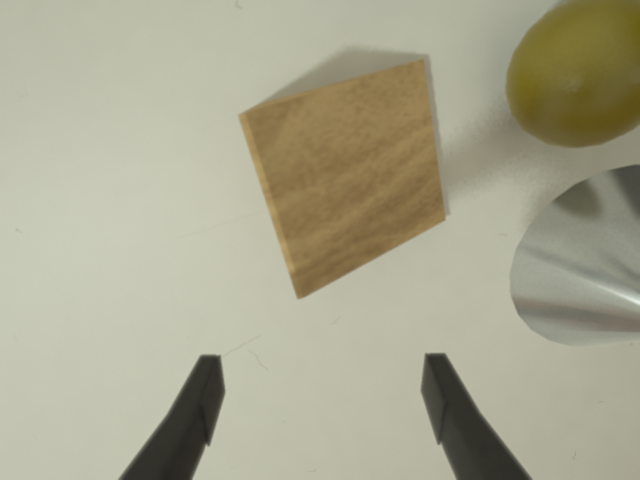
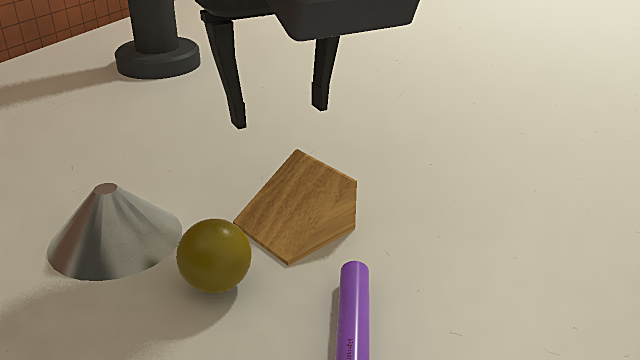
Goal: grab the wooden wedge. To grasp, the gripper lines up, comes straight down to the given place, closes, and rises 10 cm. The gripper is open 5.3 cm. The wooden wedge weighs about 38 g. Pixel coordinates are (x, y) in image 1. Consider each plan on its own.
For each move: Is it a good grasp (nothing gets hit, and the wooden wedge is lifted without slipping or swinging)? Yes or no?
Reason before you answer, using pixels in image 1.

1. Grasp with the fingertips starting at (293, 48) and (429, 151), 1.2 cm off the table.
Way in: clear.
The fingers overlap it by 1.3 cm from their tips.
They meet a corner or a slope.
That's too steep for friction to hold.
Answer: No

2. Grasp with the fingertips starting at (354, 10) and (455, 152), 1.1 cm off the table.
Way in: clear.
The fingers overlap it by 0.2 cm from their tips.
They meet a corner or a slope.
That's too steep for friction to hold.
Answer: No
